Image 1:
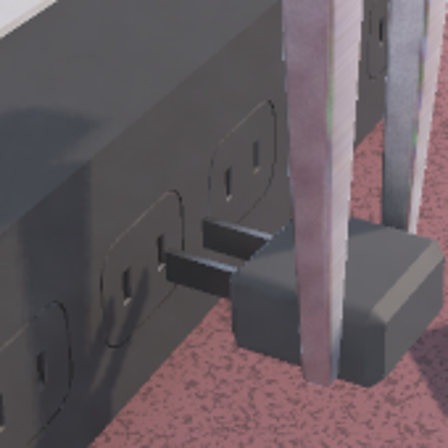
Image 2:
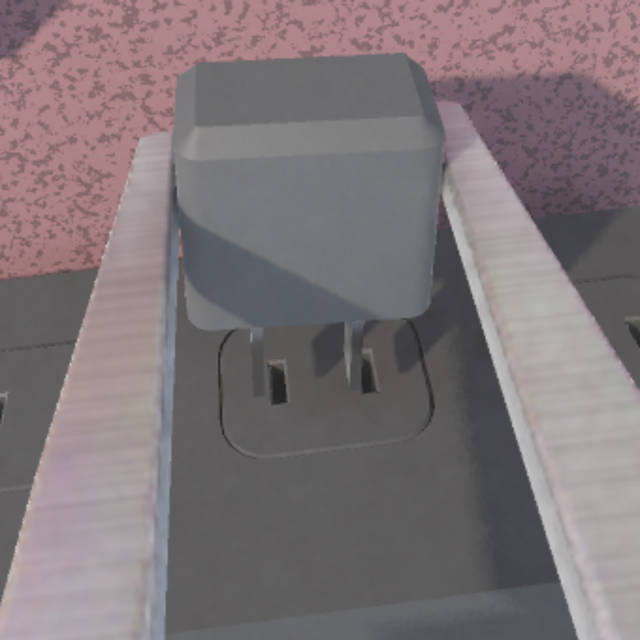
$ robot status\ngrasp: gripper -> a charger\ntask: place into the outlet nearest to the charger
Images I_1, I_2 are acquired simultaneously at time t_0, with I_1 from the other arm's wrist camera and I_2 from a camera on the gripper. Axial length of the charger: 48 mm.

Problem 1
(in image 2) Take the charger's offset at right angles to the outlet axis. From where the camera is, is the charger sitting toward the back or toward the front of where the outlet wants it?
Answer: front
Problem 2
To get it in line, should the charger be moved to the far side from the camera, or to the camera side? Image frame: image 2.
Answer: To the far side from the camera, 5.5 mm.
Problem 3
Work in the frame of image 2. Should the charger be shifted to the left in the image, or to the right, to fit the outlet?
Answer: It should be shifted to the right.
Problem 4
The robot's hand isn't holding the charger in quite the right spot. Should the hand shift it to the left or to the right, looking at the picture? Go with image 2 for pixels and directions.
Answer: It should shift it to the right.
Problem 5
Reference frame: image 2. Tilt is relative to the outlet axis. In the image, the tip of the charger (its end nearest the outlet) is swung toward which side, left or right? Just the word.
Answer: left
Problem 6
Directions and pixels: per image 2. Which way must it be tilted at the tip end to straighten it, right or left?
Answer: right
